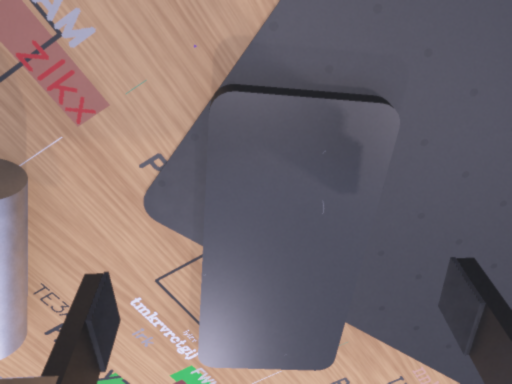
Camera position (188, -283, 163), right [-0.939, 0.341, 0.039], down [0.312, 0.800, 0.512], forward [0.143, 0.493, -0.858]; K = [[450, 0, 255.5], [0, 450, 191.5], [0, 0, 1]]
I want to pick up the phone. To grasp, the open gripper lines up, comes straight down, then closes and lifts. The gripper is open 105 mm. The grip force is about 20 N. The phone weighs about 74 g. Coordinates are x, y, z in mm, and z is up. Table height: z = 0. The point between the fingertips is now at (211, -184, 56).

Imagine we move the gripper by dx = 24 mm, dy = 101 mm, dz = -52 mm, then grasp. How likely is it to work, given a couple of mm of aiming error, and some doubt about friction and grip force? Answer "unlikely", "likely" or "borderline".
borderline

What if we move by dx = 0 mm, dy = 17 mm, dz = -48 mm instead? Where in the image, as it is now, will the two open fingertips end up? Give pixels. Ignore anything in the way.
(161, 244) and (405, 234)

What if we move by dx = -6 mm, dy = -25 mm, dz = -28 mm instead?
(112, 182) and (418, 170)

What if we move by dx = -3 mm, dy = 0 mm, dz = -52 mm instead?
(150, 205) and (402, 195)

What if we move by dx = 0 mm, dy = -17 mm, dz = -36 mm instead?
(115, 195) and (400, 184)

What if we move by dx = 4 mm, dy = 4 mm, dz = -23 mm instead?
(126, 261) and (411, 250)
